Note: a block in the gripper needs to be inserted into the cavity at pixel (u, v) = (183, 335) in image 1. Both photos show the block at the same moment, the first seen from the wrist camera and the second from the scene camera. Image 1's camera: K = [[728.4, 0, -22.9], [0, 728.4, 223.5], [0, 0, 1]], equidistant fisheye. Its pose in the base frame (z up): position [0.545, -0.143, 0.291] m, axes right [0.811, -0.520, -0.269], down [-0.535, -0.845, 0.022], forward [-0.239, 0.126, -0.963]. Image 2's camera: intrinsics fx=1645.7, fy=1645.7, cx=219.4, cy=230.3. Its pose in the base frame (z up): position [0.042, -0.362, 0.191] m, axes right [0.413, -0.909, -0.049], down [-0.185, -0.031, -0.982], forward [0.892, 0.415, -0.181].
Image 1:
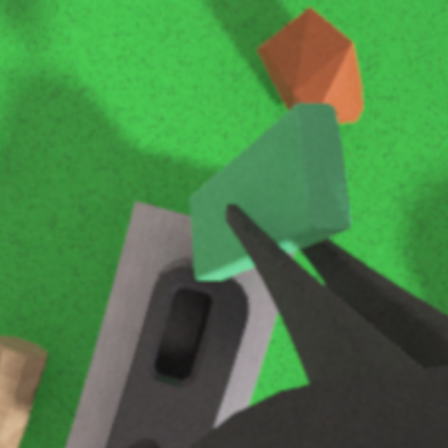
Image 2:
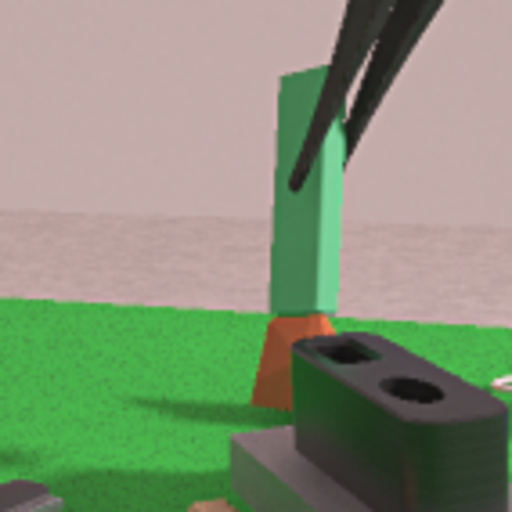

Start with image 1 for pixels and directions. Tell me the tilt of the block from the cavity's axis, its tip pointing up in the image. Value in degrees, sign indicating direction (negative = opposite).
-12.3
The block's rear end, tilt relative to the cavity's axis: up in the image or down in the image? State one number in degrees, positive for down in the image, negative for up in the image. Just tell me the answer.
-12.3
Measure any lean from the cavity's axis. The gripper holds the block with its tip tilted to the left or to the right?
The tip is tilted to the left.
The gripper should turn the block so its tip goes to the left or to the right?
So the tip goes to the right.
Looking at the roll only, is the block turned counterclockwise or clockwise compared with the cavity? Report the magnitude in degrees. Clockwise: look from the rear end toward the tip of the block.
Counterclockwise, 17.5 degrees
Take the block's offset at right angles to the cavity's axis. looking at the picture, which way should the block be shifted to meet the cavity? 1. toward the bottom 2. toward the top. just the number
1
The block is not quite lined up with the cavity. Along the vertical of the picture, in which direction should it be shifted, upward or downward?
Downward
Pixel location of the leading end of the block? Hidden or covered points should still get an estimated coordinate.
[207, 236]
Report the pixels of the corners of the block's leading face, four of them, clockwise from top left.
[190, 196], [217, 195], [223, 278], [196, 279]
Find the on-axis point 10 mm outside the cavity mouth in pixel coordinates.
[183, 340]
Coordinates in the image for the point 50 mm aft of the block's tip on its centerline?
[265, 201]
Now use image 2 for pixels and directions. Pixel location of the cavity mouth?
[343, 350]
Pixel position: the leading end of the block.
[302, 314]
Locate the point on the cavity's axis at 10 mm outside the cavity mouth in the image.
[342, 319]
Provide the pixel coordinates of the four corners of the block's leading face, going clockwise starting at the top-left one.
[267, 315], [315, 311], [337, 314], [288, 317]
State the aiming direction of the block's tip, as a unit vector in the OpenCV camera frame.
[-0.05, 0.99, -0.14]
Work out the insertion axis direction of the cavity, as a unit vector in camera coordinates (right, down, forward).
[0.05, 0.98, 0.18]
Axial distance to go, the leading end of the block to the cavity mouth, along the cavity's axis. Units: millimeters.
5 mm
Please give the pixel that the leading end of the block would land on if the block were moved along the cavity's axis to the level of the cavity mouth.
[302, 328]
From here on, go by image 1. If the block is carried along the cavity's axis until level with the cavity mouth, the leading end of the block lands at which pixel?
[206, 236]
